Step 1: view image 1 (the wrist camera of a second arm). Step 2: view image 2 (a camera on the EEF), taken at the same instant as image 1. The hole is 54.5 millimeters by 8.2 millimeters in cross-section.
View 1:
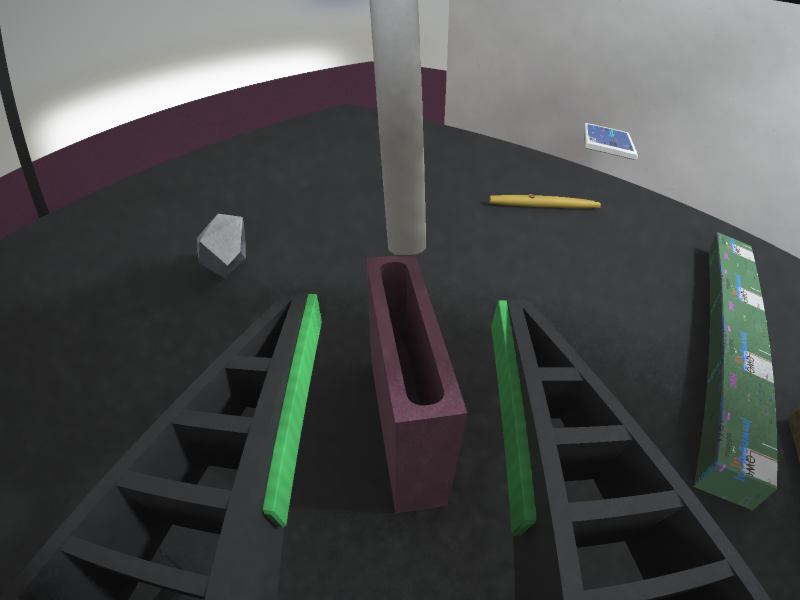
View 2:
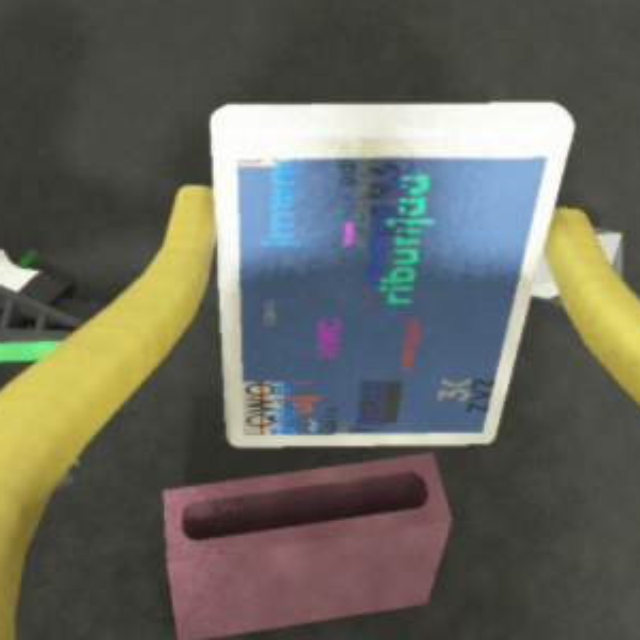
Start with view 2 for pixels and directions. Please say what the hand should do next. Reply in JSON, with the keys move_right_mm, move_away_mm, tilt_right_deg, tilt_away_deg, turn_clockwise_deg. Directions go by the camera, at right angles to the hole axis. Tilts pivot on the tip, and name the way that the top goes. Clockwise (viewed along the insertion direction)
{"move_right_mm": -9.4, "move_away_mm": -2.5, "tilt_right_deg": 1, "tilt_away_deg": -3, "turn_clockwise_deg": -8}
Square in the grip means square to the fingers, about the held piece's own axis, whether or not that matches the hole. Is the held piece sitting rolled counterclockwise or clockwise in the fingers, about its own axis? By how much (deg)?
counterclockwise, 4 degrees
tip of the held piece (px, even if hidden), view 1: (403, 196)
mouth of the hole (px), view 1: (407, 320)
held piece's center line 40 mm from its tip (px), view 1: (394, 22)
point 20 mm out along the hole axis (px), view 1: (408, 254)
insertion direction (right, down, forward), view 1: [-0.01, 0.78, 0.62]
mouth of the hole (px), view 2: (306, 505)
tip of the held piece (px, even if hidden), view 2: (360, 431)
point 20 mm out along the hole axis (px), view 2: (309, 460)
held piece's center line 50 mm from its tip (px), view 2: (377, 265)
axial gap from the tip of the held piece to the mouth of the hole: 30.0 mm
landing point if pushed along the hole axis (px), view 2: (350, 500)
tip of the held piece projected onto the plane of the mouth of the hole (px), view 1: (402, 297)
